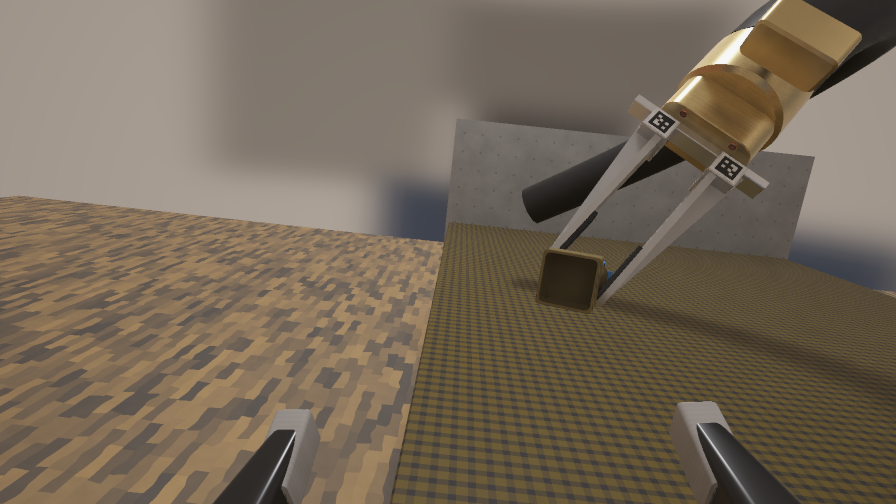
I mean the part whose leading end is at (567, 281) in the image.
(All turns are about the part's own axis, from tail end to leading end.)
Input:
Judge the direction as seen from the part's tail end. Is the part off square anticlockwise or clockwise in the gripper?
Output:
clockwise
